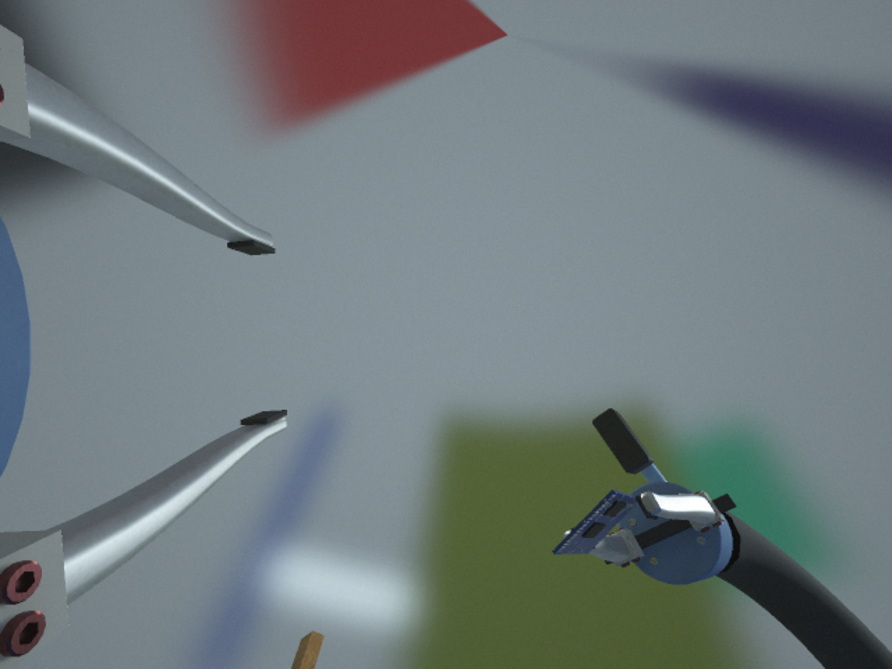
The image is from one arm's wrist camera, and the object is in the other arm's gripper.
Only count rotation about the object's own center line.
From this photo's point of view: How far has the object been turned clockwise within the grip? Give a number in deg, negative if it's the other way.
-17
